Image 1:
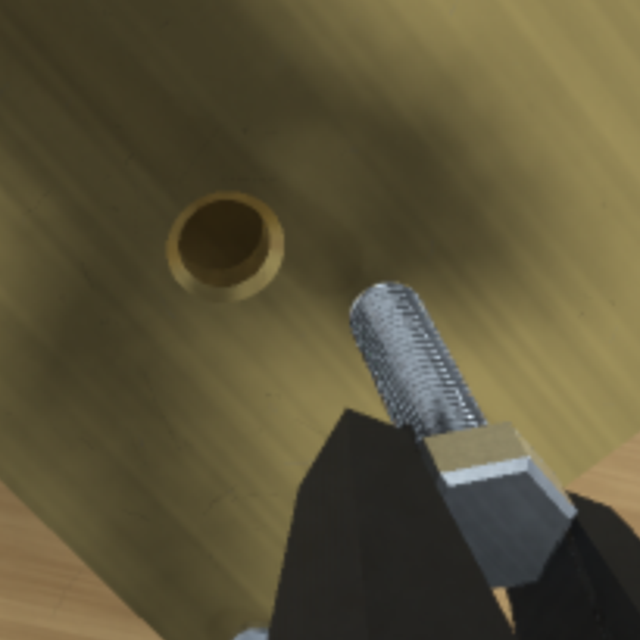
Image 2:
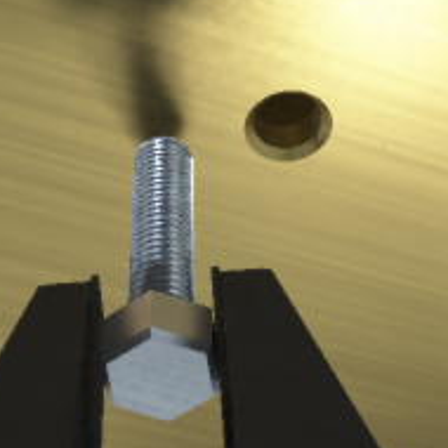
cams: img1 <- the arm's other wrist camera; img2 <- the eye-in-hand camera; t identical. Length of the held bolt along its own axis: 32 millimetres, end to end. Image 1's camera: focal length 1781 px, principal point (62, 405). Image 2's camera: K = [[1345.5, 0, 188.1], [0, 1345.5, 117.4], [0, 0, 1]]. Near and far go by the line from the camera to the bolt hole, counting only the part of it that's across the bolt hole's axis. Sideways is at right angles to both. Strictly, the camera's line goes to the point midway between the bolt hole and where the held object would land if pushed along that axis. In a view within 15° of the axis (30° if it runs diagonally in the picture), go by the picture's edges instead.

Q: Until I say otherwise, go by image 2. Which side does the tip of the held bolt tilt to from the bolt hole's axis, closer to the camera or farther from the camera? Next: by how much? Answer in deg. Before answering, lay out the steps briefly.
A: If it were straight, the held bolt would be seen about 38° from end-on
It's seen about 35° from end-on
Its back end leans 38 - 35 = 3° closer to the camera, so its tip points farther from the camera
Final answer: Farther, 3°
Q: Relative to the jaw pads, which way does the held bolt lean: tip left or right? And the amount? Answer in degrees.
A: Right, 2°
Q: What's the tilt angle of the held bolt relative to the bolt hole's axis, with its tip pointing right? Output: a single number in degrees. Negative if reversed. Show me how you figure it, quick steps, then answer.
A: Tip at (163, 158)
30 mm back along its center line: (160, 366)
If it were straight, that would be at (176, 380)
The difference has a component of 13.5 px left
At about 12.03 px/mm, that's 13.5 / 12.03 = 1.1 mm
Its back end leans asin(1.1 / 30) = 2° that way, so its tip points right
Final answer: 2
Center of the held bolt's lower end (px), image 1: (385, 315)
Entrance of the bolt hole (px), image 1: (225, 248)
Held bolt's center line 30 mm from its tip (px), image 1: (486, 519)
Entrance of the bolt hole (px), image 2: (288, 126)
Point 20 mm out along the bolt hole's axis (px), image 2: (312, 257)
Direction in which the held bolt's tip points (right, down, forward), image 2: [-0.01, -0.55, 0.84]
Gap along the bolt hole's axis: 3.0 mm
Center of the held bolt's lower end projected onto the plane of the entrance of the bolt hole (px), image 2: (162, 141)
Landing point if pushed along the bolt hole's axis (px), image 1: (377, 301)
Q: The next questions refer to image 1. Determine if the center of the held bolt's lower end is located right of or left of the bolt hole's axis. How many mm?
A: Right, 8.9 mm
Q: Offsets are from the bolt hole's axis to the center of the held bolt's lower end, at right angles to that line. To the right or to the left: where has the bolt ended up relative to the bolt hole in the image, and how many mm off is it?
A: To the right, 8.9 mm
